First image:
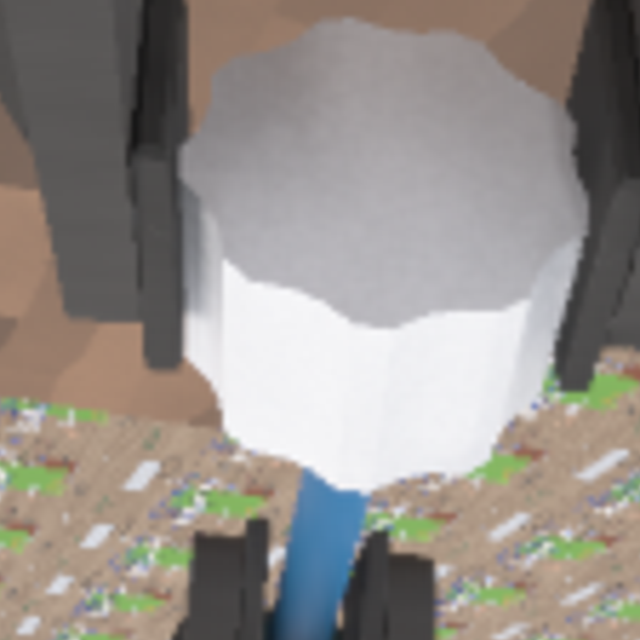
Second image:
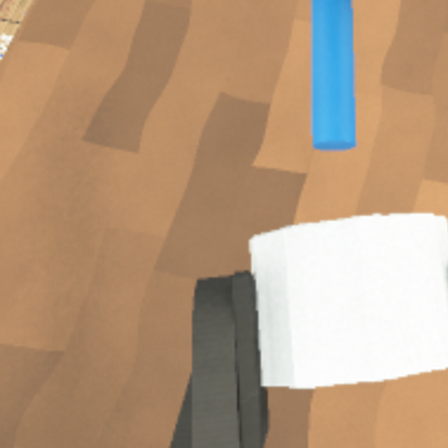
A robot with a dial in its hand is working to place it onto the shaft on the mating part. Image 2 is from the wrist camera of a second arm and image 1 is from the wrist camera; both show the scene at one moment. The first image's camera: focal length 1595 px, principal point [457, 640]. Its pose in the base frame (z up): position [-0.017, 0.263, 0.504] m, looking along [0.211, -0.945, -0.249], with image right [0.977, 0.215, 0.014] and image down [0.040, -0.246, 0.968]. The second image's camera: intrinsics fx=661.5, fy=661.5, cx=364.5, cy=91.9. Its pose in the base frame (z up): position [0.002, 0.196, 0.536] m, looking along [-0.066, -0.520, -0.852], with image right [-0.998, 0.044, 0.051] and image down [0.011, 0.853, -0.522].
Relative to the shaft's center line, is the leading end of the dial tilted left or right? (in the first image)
right
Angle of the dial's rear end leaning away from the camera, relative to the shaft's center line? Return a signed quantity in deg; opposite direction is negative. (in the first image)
-1
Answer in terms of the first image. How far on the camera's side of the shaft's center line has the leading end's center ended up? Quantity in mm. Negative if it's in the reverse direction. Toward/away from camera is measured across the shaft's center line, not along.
5
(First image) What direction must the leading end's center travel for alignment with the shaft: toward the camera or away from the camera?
away
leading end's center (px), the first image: [368, 342]
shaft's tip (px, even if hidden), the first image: [360, 389]
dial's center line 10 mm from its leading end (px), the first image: [380, 236]
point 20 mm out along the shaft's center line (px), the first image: [409, 193]
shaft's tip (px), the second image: [334, 146]
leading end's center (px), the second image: [348, 228]
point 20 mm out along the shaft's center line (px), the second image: [336, 304]
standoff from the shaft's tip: 11 mm
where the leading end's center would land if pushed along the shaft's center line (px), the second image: [346, 137]
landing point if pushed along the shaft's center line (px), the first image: [343, 443]
